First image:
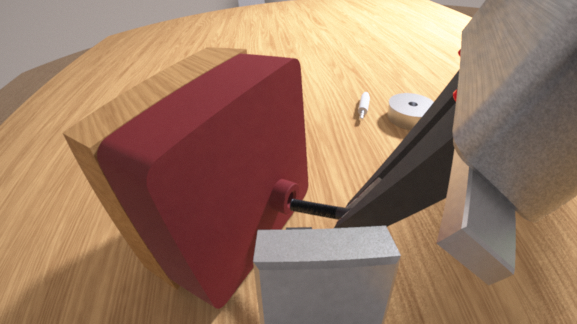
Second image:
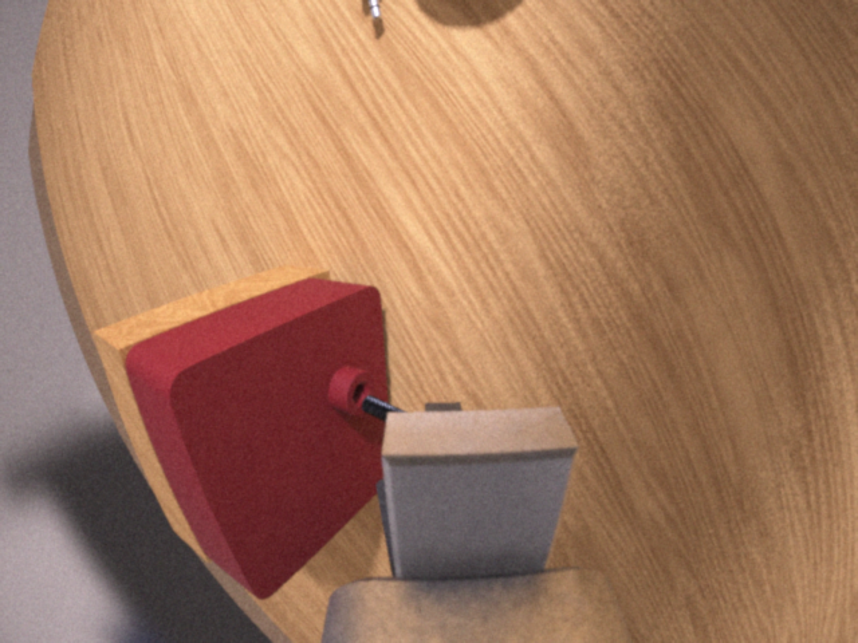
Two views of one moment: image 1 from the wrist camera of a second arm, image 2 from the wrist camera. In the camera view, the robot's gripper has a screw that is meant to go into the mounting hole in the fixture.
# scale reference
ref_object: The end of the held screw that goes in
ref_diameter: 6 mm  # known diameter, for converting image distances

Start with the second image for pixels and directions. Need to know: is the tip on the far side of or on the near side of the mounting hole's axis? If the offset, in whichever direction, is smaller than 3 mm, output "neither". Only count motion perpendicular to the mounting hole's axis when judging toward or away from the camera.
neither

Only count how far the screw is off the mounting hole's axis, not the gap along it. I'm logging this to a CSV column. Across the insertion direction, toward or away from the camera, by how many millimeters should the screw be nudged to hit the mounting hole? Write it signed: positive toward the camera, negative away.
1.9

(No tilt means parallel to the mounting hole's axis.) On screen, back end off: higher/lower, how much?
Lower, 5.5°

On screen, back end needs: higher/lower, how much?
Higher, 5.5°

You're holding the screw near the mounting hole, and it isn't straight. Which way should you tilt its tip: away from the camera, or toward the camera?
toward
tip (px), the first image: (292, 204)
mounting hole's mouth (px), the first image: (291, 199)
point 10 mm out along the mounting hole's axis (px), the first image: (310, 205)
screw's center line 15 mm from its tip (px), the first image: (321, 210)
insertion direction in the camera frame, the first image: [-0.87, -0.25, 0.43]
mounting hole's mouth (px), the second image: (361, 394)
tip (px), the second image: (367, 403)
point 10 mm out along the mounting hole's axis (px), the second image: (386, 402)
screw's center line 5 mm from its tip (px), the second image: (378, 408)
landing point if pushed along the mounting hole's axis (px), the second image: (362, 401)
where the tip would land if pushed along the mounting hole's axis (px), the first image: (288, 203)

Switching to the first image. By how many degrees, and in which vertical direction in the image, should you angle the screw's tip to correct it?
7.5° up

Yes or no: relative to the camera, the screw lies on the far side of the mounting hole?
No

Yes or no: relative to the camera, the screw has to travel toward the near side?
No
